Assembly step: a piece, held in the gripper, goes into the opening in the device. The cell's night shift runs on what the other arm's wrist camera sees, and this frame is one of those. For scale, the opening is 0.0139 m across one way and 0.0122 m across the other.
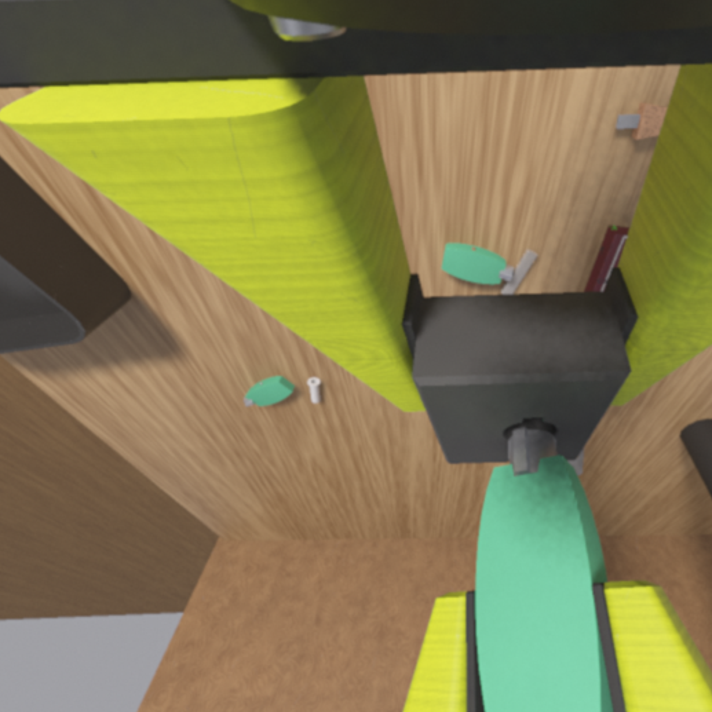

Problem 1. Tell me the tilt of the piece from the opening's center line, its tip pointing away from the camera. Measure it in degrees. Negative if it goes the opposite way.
2
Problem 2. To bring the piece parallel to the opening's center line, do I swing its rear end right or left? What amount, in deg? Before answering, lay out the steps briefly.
Tip at (531, 439)
30 mm back along its center line: (541, 587)
If it were straight, that would be at (545, 587)
The difference has a component of 3.5 px left
At about 5.36 px/mm, that's 3.5 / 5.36 = 0.7 mm
Its rear end leans asin(0.7 / 30) = 1° that way, so its tip points right
Answer: Right, 1 deg
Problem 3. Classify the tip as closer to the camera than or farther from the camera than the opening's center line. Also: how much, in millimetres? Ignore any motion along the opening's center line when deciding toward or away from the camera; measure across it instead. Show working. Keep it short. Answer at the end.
Tip at (531, 439), opening at (530, 433)
Gap along the axis ≈ 0.5 mm
Pushed straight in, it lands at (531, 437)
Its miss has a component of 4.5 px farther from the camera
Scale that way ≈ 1.66 px/mm
Offset = 4.5 / 1.66 = 2.7 mm
Answer: Farther, 2.7 mm
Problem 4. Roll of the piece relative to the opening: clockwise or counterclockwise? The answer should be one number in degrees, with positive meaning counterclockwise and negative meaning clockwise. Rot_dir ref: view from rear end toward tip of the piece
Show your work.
Across its tip, its midline runs from (512, 443) to (552, 434)
Matched to the opening, that would run from (509, 439) to (553, 439)
So it's rolled about 28° counterclockwise
Answer: 28
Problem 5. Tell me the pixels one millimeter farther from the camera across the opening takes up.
1.7
